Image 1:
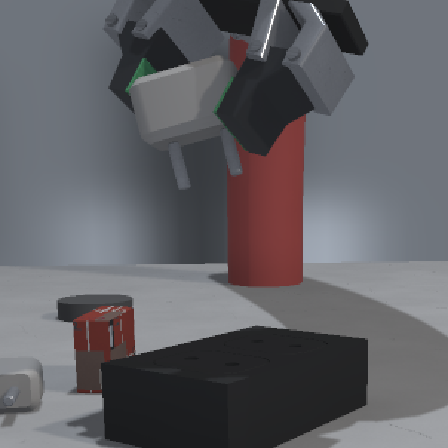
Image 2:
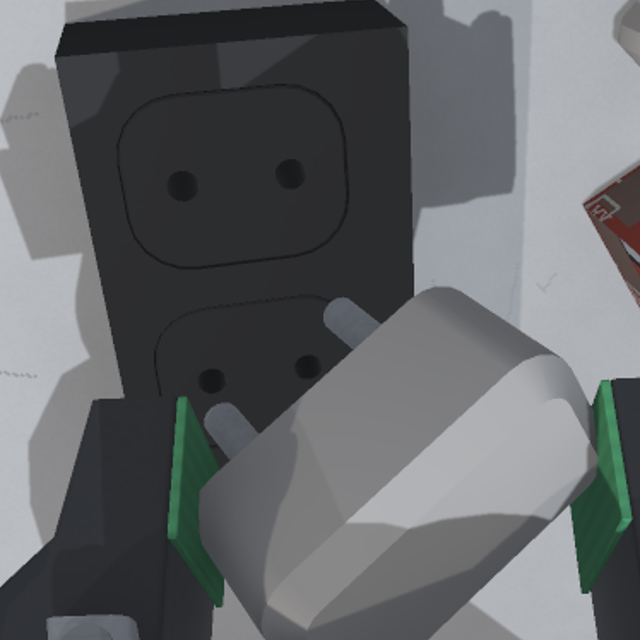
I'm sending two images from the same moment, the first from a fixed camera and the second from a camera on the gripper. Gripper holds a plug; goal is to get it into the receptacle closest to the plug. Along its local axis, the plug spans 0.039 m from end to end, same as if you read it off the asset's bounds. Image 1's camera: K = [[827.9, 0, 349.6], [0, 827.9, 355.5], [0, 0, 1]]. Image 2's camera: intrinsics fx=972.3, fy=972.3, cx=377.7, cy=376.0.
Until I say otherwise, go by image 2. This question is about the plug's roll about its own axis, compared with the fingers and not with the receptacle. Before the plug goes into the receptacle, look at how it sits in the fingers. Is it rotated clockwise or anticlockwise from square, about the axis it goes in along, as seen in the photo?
It's rotated anticlockwise from square.

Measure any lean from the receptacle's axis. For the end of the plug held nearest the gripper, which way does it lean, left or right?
right

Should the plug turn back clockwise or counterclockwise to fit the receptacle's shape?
clockwise

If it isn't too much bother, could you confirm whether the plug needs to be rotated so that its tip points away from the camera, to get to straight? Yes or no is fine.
Yes

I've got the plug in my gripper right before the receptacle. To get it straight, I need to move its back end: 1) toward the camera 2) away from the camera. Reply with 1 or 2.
1

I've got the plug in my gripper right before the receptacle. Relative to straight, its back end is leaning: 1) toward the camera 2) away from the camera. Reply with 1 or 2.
2

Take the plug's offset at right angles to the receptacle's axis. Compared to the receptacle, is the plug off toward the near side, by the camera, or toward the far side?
Toward the far side, 1.2 mm.

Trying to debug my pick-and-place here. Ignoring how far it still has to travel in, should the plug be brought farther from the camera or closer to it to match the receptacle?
Closer

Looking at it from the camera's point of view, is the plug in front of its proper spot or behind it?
behind

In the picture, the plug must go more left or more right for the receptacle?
More right
